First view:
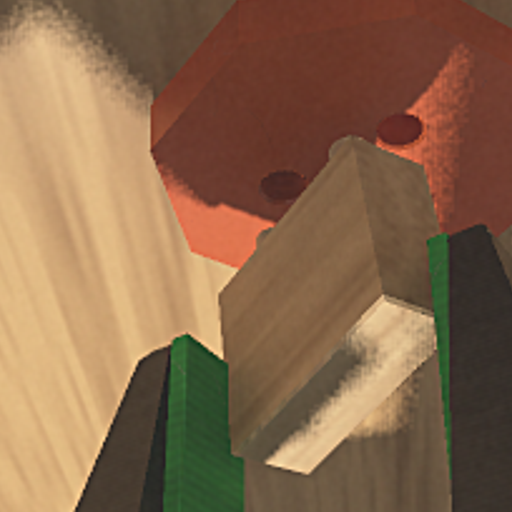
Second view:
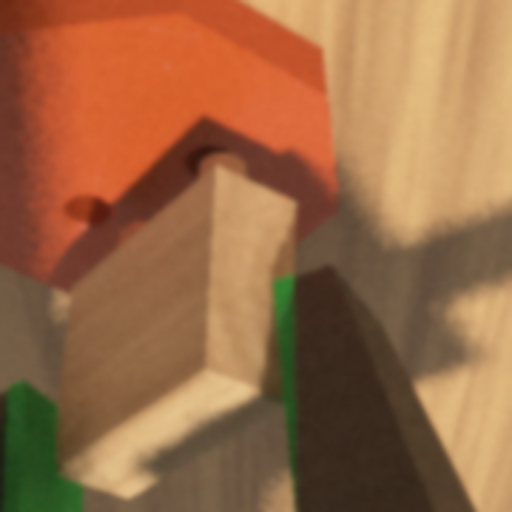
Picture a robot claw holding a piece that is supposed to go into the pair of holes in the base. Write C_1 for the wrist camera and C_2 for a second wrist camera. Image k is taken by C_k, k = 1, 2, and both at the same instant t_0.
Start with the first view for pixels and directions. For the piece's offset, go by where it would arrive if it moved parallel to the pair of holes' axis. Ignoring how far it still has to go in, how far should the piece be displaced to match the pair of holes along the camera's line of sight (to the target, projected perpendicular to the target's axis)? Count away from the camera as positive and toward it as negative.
-2 mm
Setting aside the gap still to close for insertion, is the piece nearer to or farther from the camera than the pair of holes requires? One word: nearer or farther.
farther
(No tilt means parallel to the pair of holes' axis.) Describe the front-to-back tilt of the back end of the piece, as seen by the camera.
Leaning toward the camera
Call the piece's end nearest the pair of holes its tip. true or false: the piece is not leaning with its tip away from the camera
false
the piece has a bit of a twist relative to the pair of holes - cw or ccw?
ccw
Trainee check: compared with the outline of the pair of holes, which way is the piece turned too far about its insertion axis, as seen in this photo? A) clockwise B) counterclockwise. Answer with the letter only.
B
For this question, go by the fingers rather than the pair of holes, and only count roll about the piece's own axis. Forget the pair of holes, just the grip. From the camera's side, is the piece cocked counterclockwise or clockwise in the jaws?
counterclockwise
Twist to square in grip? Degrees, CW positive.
+25°
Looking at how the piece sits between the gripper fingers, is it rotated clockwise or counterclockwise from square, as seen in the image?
Counterclockwise
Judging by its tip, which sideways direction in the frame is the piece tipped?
Left
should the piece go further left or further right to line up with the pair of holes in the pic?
further right
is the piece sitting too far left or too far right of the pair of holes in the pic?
too far left
